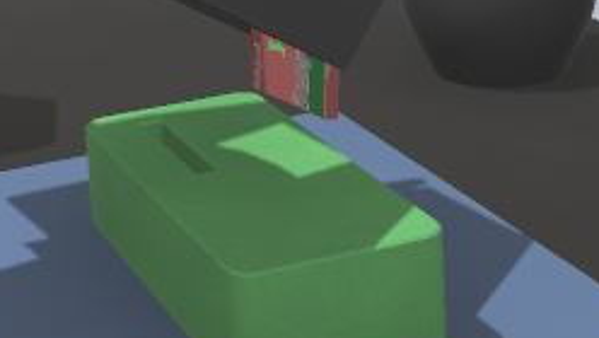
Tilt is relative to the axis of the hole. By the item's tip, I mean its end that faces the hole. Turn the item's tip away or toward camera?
away
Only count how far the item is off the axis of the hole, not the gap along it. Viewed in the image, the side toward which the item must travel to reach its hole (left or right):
Left
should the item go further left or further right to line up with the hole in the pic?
further left
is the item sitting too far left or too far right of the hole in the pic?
too far right
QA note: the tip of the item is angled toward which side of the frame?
Left
